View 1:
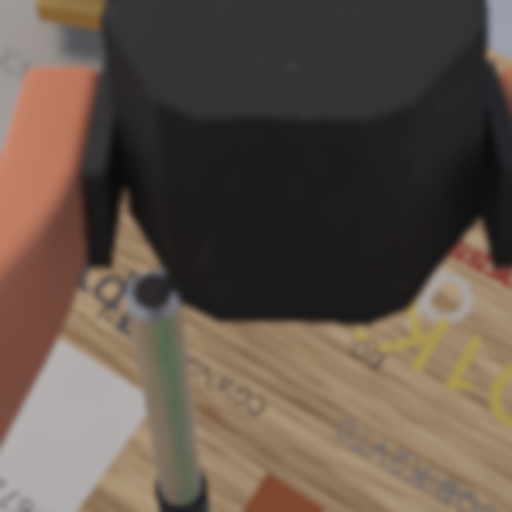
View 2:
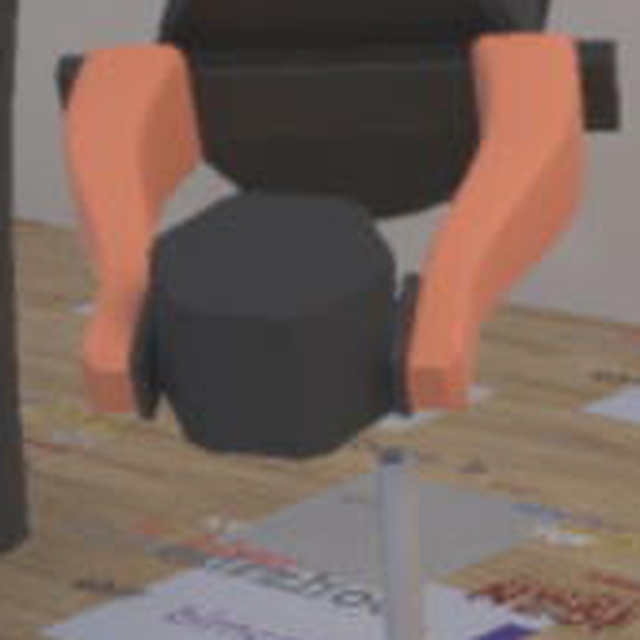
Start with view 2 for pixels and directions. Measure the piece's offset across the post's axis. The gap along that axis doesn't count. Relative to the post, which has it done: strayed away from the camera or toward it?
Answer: toward
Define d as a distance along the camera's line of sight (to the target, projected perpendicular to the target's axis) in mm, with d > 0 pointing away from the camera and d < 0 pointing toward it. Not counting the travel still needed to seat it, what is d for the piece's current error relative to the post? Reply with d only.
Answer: -1
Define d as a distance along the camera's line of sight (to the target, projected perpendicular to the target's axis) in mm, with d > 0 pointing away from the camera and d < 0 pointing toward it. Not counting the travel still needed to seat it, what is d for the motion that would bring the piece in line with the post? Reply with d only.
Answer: 1
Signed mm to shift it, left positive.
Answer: -16 mm
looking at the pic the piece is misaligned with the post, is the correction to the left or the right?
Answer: to the right
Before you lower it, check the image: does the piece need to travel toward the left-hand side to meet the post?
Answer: No
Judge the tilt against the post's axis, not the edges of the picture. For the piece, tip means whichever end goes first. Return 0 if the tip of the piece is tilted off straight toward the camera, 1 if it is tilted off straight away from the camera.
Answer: 1
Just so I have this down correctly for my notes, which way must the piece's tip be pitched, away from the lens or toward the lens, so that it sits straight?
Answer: Toward
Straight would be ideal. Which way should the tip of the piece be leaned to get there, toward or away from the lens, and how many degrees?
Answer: Toward the lens, 17.6°
